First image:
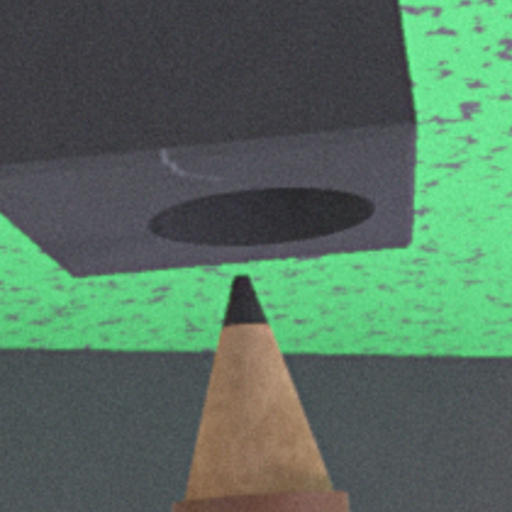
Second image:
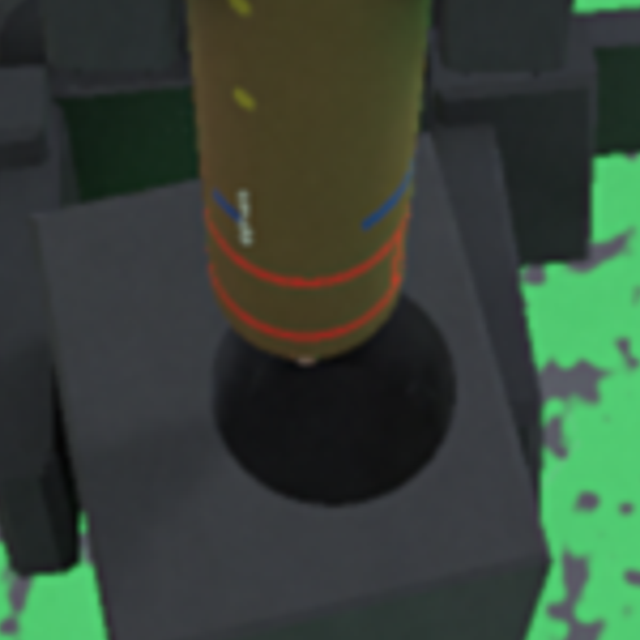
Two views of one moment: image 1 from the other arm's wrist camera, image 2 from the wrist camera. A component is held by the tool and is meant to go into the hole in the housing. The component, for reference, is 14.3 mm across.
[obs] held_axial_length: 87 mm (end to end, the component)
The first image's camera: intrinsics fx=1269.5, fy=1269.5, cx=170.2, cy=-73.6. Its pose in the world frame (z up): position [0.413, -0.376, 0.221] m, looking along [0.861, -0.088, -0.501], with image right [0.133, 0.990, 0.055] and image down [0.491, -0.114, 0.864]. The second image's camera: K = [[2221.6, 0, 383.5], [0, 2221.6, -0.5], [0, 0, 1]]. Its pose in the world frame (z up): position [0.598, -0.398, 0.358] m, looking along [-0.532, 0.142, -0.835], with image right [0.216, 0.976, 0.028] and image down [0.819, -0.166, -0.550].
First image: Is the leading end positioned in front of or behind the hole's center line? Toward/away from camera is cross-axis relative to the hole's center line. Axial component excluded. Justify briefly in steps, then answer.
The first image: leading end at (241, 276), hole at (261, 219)
The second image: leading end at (305, 355), hole at (333, 386)
Let g be the gap along the axis, d the offset away from the first image's camera, and s the offset to the right in the first image
s ≈ -2.2 mm
In the first image it looks 4.7 mm out along the axis: 0.97 g + 0.24 d = 4.7
In the second image it looks 2.4 mm out along the axis: 0.35 g - 0.92 d + 0.17 s = 2.4
Solving: g = 5.1 mm, d = -1.1 mm
Final answer: In front
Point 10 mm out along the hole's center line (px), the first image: (271, 333)
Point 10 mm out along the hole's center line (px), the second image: (335, 341)
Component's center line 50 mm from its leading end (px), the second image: (308, 58)
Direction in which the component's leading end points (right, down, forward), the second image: [-0.03, 0.51, 0.86]
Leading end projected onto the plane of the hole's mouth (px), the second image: (305, 378)
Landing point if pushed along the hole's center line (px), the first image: (236, 218)
